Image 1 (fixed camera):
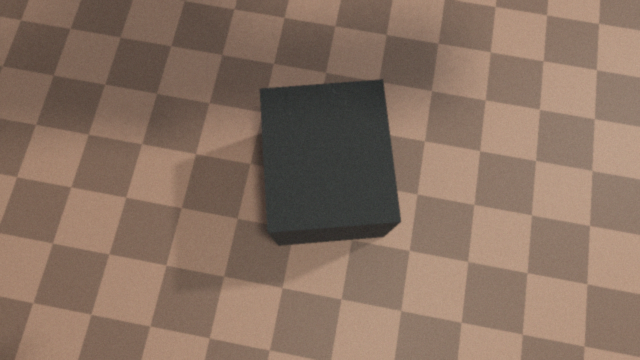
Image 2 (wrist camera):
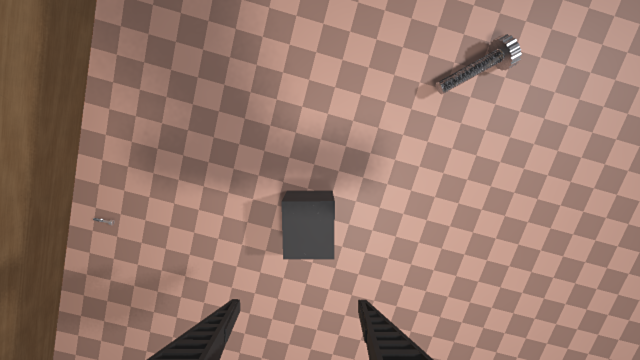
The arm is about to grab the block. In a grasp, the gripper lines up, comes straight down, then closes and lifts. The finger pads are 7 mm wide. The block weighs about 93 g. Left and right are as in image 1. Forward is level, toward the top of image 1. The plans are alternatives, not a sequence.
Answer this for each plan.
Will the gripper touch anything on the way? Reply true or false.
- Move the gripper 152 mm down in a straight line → true
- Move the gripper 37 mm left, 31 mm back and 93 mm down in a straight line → false
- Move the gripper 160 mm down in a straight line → true
